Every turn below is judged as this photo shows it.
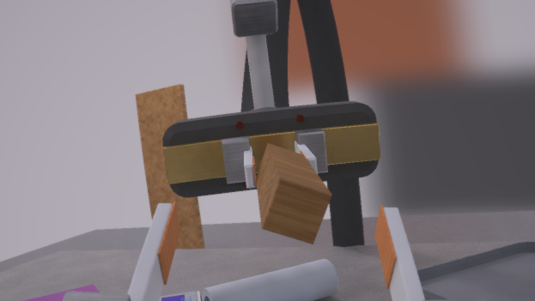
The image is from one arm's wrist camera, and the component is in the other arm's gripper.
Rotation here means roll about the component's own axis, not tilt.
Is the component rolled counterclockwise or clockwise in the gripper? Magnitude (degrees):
clockwise, 25°
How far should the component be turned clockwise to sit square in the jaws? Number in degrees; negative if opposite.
-25
